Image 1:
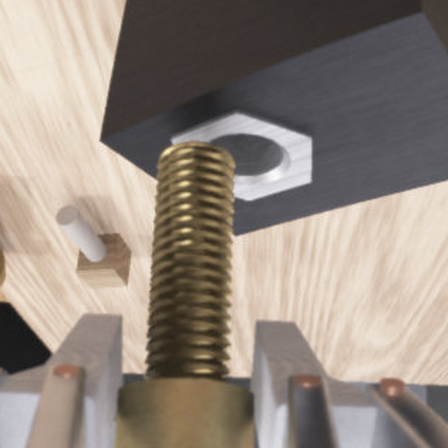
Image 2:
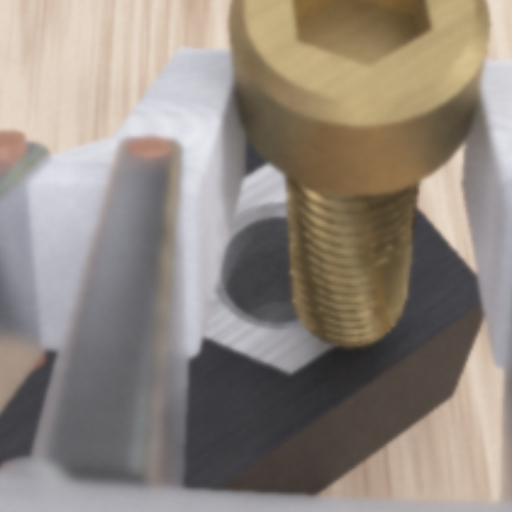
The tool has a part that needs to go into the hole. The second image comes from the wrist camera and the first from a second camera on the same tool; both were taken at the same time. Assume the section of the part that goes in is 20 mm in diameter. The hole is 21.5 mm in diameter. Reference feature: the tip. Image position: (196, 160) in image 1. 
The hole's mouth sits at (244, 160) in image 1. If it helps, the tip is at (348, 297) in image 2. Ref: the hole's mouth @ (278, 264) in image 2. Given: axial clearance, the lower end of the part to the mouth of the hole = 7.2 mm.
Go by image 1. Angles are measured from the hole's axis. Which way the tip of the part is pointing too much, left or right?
It points too much to the left.
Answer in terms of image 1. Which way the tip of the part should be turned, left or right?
It should be turned to the right.
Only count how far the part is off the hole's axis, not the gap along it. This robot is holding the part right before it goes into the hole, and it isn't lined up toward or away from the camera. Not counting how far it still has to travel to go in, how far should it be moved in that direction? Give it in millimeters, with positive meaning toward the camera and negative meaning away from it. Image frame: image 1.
-9.2 mm
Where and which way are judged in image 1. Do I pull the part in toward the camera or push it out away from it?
Push it out away from the camera, 9.2 mm.
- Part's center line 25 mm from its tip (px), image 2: (351, 228)
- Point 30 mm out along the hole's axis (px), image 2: (277, 185)
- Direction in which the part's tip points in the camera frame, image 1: [0.03, -0.97, 0.25]
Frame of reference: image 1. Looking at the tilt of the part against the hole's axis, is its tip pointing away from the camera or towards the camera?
Towards
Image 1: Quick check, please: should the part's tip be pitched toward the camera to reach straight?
No
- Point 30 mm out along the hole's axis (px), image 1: (239, 257)
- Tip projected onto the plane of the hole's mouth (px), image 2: (346, 313)
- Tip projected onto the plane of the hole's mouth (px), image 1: (198, 138)
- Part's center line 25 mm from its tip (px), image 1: (192, 247)
